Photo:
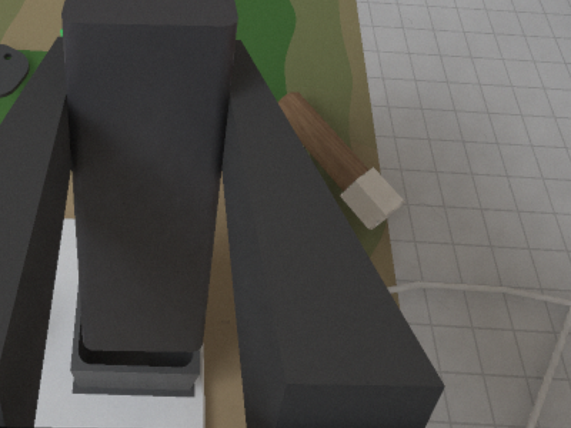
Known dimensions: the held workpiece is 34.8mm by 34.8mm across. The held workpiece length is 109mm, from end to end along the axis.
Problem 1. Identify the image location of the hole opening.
(137, 303)
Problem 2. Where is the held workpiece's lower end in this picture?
(144, 296)
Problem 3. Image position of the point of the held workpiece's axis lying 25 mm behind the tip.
(145, 241)
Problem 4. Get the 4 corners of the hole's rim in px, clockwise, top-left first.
(87, 244), (192, 248), (193, 367), (76, 363)
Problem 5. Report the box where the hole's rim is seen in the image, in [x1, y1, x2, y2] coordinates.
[76, 244, 193, 367]
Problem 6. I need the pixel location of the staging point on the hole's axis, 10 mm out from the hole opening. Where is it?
(138, 295)
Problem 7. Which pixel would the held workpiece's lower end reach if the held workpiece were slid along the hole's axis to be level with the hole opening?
(143, 306)
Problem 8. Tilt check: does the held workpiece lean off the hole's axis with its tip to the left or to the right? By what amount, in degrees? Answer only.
0.8° right
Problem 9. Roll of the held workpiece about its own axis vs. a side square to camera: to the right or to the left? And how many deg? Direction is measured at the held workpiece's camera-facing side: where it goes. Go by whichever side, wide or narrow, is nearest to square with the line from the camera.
0.1° left
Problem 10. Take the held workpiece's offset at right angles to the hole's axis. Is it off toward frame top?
No
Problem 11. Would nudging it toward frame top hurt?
No
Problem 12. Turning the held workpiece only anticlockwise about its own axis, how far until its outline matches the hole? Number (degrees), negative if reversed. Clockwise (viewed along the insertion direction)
-0.4
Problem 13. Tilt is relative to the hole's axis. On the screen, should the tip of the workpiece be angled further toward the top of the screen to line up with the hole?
Yes
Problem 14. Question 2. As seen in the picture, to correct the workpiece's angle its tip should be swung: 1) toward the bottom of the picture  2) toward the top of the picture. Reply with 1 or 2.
2
